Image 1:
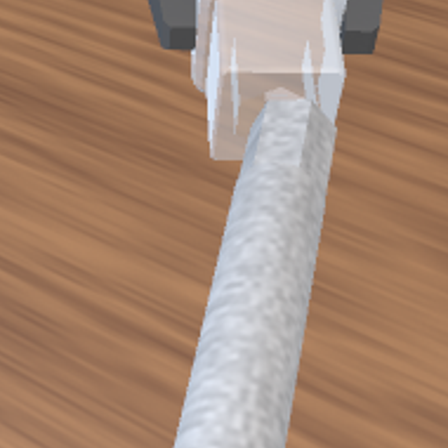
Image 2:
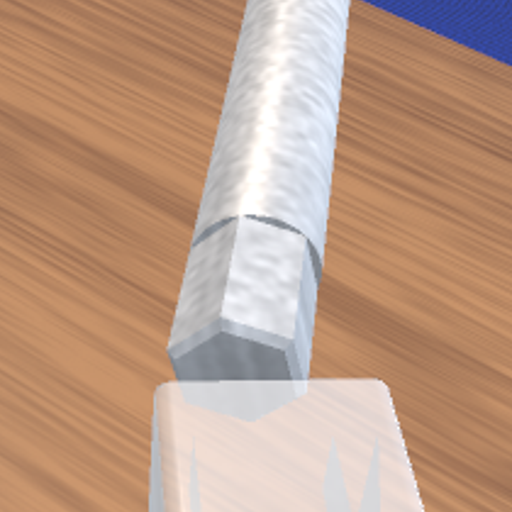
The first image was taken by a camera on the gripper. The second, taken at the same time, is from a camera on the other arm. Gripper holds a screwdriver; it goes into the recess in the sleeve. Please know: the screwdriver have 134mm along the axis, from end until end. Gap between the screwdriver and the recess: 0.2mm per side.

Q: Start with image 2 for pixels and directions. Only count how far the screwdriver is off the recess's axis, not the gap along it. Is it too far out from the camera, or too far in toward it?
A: Too far in toward the camera, 3 mm.

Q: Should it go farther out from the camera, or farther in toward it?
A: Farther out from the camera, 3 mm.

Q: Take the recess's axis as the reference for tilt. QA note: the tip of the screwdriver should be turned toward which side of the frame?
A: Right

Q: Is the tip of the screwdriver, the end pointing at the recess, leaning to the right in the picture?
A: No
